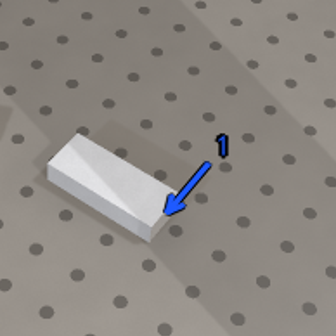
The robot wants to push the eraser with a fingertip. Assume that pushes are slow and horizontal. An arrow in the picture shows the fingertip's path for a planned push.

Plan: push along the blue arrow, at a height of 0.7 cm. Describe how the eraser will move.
It slides, and turns clockwise by about 25° (seen from above).

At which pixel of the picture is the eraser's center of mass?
(112, 186)

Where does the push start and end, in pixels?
From (207, 164) to (168, 211)
